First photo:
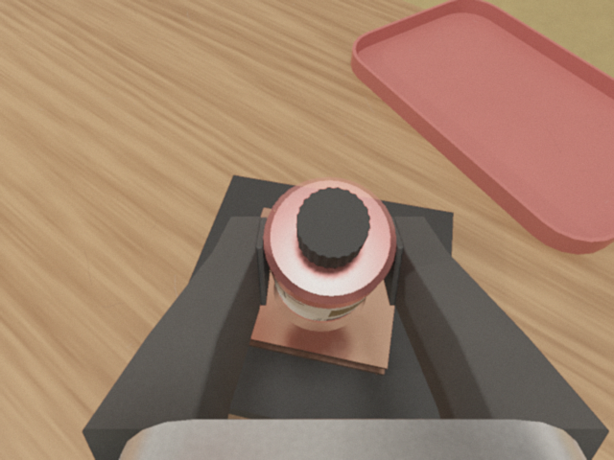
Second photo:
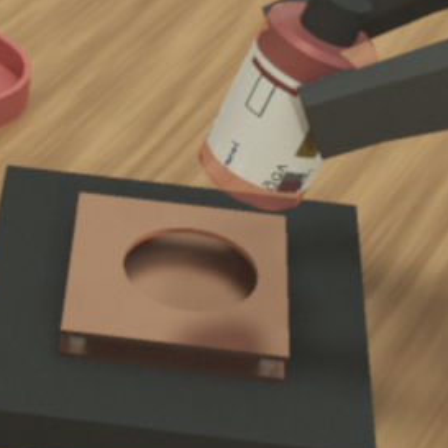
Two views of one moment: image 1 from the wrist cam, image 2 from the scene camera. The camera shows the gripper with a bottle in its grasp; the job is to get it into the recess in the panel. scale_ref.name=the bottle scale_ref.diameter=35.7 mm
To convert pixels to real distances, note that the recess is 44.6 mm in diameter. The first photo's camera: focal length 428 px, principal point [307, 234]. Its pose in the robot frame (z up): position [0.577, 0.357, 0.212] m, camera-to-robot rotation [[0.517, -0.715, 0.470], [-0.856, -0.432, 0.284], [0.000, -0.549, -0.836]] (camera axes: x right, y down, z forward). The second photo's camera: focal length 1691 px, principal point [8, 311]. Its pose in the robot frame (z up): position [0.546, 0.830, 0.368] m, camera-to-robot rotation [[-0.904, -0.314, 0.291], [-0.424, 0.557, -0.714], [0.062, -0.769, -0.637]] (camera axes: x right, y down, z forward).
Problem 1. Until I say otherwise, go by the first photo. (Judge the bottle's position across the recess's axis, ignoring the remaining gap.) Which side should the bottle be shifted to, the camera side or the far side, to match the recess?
The far side, 13.6 mm.

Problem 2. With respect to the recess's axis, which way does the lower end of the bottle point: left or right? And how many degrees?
2° left

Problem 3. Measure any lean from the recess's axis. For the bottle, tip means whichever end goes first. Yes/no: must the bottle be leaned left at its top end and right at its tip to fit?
yes

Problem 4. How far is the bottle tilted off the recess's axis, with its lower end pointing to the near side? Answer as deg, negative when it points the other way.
-16

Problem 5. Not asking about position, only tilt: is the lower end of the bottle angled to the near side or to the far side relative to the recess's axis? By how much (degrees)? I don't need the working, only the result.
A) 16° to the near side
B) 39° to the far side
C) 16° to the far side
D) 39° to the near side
C
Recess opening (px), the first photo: [320, 286]
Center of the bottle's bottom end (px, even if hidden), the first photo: [321, 276]
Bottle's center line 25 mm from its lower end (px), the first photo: [324, 261]
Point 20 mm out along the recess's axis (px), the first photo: [321, 266]
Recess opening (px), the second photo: [190, 268]
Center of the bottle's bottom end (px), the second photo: [248, 178]
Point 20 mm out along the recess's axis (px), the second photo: [198, 219]
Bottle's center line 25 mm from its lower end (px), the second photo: [282, 114]
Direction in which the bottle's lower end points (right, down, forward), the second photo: [-0.34, 0.75, 0.57]
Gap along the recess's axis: 36.3 mm
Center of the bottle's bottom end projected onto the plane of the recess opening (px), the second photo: [231, 268]
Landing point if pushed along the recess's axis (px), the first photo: [319, 313]

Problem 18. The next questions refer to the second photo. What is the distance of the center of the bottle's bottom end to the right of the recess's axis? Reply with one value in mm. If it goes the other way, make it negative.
13.1

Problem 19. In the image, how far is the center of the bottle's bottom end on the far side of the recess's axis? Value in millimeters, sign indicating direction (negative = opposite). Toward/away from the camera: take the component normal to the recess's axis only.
3.5
